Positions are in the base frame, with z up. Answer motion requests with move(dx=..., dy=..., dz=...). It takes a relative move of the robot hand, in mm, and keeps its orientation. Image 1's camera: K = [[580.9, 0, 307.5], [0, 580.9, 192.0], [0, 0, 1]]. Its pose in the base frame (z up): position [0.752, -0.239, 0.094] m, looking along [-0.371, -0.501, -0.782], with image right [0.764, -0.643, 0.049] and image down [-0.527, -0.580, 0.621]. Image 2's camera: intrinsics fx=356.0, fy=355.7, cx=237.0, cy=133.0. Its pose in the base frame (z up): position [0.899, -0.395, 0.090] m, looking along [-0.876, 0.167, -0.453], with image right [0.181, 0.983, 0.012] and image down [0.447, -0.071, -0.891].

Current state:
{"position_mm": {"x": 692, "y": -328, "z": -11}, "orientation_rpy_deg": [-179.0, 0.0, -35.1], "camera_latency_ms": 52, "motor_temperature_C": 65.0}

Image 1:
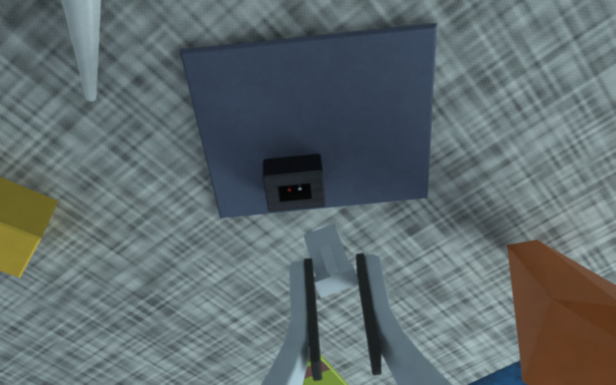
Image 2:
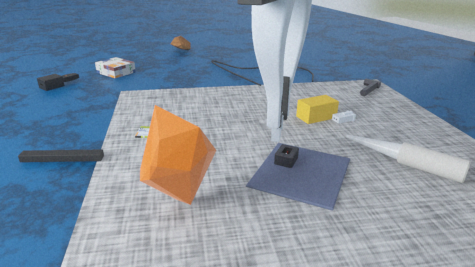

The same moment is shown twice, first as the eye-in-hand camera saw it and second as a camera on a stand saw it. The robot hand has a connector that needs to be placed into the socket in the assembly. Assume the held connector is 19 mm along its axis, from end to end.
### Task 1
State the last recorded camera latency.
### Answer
52 ms
